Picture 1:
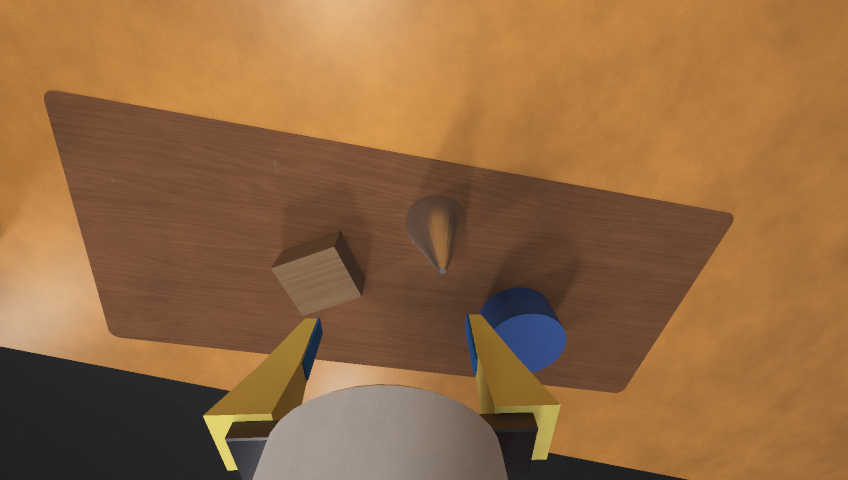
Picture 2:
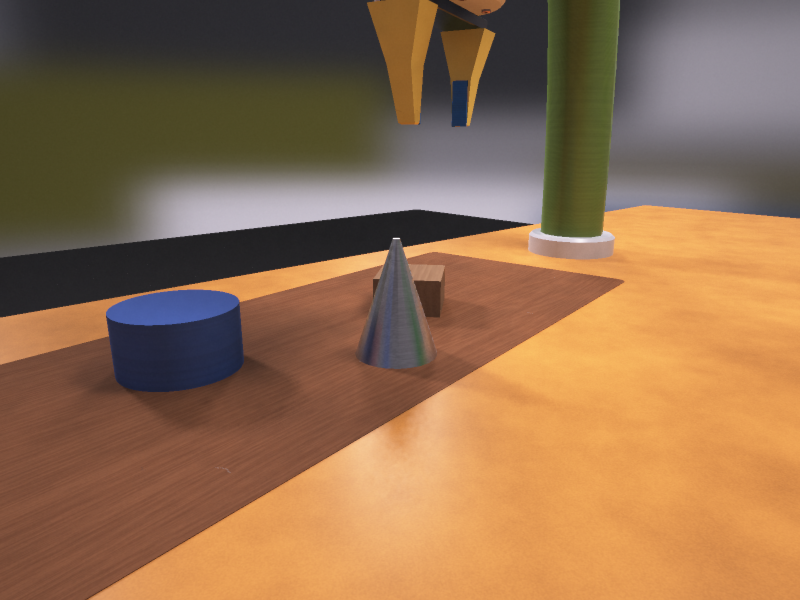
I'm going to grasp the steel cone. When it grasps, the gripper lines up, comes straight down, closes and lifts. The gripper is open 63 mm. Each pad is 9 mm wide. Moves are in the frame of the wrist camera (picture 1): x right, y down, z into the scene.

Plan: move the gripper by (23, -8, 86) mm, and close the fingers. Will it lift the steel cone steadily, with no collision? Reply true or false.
false

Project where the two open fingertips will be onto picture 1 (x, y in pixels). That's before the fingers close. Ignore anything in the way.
(391, 282) and (484, 280)

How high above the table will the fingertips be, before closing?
46 mm
